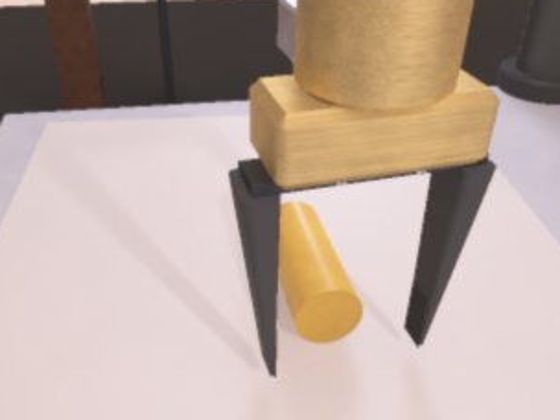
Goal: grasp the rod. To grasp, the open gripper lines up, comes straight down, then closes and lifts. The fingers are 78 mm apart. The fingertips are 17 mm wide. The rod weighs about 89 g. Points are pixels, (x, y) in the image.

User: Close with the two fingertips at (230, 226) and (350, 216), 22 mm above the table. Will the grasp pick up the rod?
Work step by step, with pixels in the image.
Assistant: Way in: clear.
The fingers overlap it by 16 mm from their tips.
Width at the pads: 36 mm
Once gripped, the pads press on it about 5° from head-on.
Weight: about 89 g
Center of mass: (308, 267), 43 mm horizontally from the middle of where it's gripped
The pads can hold that.
Answer: Yes.
